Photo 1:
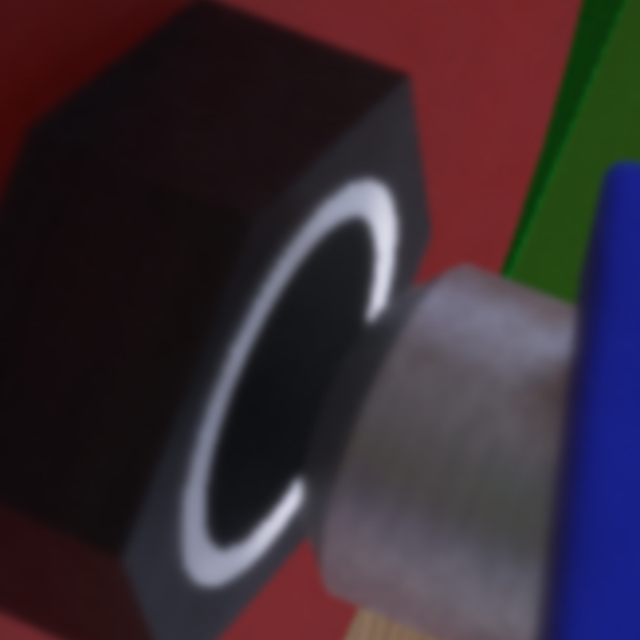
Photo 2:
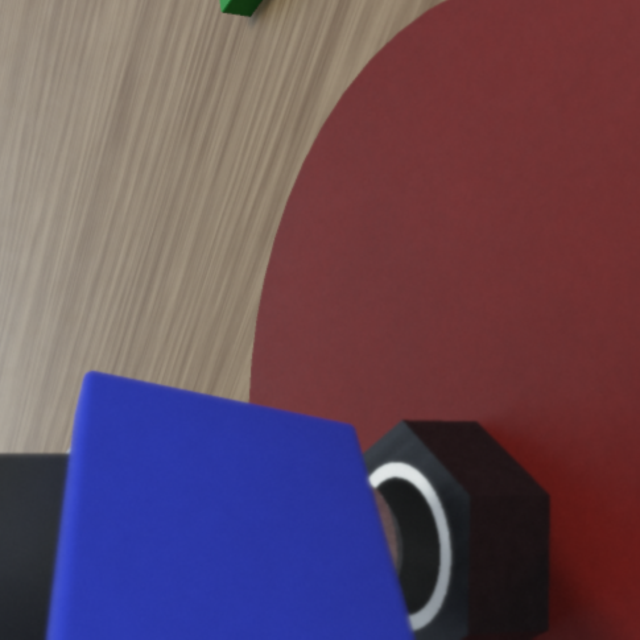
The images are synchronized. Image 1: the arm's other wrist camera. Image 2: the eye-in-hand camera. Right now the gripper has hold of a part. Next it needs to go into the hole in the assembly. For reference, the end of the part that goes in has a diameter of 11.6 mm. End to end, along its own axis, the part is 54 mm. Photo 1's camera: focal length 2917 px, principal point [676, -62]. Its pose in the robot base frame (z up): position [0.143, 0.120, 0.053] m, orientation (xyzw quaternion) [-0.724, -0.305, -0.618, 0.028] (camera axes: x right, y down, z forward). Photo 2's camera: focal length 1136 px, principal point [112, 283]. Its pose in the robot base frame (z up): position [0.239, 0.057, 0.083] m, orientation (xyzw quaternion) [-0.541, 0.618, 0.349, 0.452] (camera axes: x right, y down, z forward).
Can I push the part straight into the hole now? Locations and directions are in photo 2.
Yes. It's lined up and straight, so push it straight in.
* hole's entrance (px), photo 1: [293, 381]
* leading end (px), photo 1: [358, 409]
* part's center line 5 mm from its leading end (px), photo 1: [494, 466]
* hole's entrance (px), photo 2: [399, 545]
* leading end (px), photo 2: [375, 545]
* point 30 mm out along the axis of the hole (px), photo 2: [74, 553]
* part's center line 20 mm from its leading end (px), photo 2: [162, 550]
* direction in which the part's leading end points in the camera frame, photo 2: [0.94, 0.06, 0.34]
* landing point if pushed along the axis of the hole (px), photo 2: [399, 544]
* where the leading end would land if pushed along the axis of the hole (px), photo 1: [293, 382]
